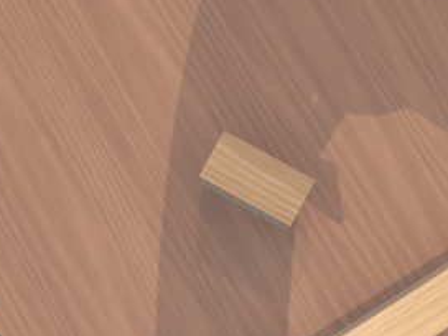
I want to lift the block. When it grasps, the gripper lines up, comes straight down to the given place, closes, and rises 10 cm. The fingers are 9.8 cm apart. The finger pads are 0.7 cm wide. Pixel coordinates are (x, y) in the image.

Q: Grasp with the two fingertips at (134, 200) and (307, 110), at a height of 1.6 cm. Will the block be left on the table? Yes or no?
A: Yes
